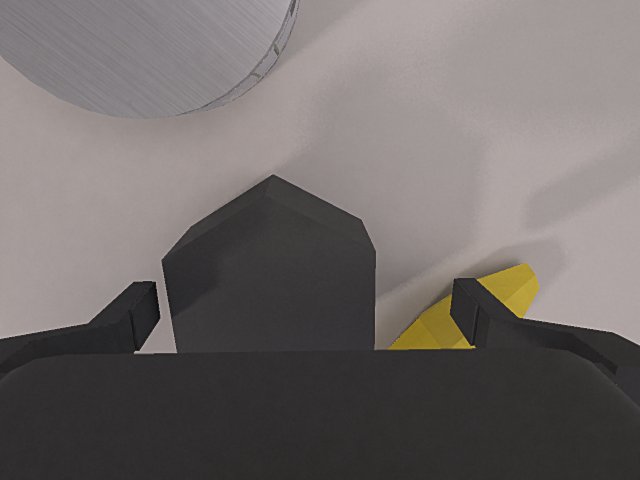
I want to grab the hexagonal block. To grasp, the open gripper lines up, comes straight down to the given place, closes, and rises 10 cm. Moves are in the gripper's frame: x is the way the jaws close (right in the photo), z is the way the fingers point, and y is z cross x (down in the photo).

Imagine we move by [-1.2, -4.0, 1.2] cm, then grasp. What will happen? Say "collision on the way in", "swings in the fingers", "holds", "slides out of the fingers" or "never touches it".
slides out of the fingers
